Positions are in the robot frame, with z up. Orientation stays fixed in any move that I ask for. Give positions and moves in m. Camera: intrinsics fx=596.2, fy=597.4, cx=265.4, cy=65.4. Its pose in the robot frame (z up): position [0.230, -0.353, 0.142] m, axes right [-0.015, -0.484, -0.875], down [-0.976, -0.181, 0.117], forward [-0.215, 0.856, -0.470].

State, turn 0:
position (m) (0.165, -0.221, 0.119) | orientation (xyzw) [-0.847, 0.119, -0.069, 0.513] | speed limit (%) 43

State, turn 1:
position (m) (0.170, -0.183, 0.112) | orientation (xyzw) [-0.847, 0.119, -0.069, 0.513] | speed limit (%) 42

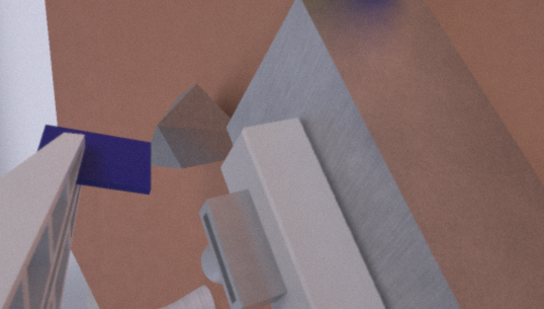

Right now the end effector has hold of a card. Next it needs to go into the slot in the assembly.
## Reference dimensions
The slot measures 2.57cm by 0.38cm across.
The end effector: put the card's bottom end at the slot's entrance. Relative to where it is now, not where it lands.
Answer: (-0.021, -0.023, -0.011)

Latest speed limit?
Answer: 42%
